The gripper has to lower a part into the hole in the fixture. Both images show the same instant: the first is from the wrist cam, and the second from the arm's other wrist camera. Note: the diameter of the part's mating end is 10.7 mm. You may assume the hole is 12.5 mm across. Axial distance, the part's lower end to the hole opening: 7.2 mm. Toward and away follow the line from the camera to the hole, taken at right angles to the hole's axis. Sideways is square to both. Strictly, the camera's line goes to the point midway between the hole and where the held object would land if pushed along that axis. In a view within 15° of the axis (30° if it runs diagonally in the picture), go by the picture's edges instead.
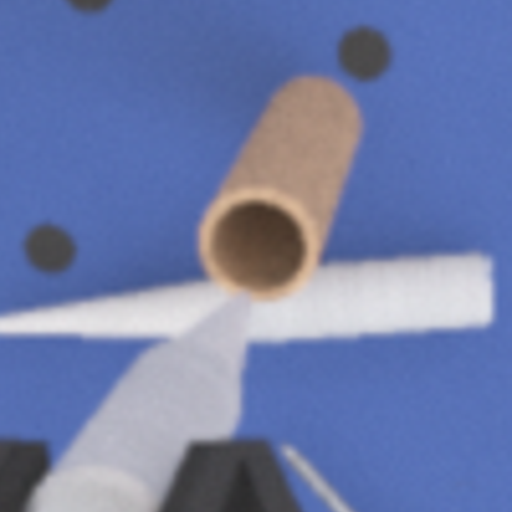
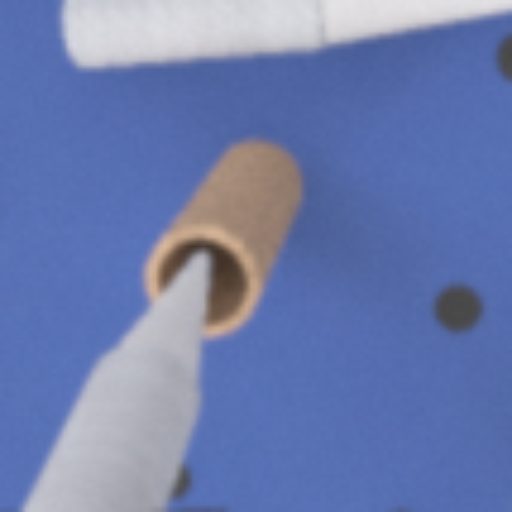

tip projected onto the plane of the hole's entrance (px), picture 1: (251, 282)
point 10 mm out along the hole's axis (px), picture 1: (247, 270)
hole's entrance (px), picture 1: (258, 246)
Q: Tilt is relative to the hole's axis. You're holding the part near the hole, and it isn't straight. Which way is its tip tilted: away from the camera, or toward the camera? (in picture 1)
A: away
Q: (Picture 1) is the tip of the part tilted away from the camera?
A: yes
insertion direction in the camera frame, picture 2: [0.00, -0.39, 0.92]
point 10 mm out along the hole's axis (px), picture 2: (191, 301)
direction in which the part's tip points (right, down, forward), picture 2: [0.01, -0.48, 0.88]
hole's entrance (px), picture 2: (202, 282)
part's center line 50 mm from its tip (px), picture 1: (172, 414)
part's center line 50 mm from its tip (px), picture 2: (134, 421)
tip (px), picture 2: (201, 260)
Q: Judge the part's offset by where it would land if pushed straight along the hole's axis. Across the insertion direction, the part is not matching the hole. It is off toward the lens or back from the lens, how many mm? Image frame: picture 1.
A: Back from the lens, 5 mm.
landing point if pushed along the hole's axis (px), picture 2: (209, 247)
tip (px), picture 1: (243, 300)
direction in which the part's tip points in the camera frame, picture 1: [-0.01, -0.32, 0.95]
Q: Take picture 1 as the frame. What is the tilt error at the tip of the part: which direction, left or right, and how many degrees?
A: Right, 2°
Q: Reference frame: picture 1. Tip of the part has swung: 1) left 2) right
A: 2
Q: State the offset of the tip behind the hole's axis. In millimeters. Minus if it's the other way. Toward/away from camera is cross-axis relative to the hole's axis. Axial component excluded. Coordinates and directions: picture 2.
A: -5
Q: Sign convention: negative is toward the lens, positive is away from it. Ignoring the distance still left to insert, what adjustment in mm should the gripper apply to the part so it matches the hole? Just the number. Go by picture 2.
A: 5
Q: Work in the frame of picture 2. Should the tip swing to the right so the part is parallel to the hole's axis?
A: yes
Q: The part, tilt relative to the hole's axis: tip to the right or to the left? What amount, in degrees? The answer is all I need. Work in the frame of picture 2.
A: left, 3 degrees
